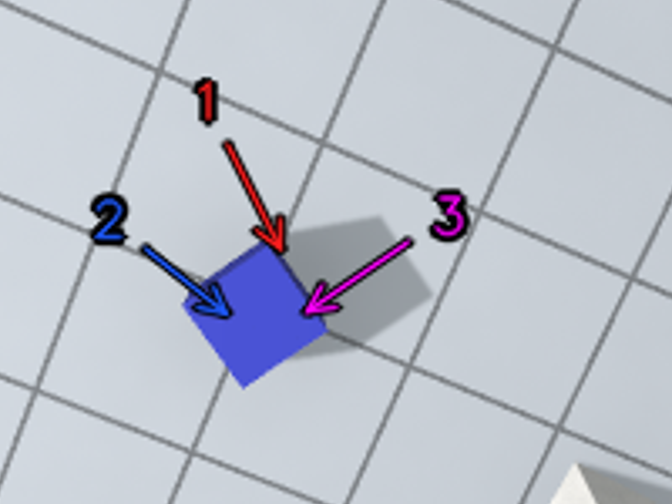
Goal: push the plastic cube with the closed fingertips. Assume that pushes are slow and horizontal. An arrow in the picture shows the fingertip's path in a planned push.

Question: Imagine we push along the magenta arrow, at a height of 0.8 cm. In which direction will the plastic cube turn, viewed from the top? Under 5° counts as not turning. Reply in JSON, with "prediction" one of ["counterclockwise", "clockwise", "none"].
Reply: {"prediction": "clockwise"}
